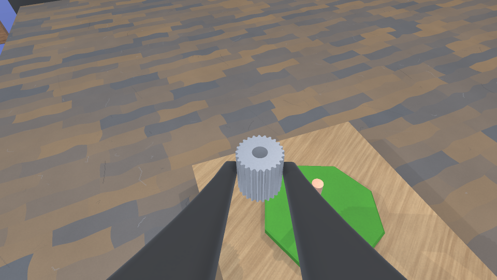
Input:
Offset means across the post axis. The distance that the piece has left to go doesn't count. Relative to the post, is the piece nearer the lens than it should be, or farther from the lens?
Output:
Nearer
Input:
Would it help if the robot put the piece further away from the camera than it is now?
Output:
Yes
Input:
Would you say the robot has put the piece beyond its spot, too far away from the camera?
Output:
No
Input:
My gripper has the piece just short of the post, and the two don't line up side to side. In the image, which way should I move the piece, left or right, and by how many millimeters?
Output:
Right, 26 mm
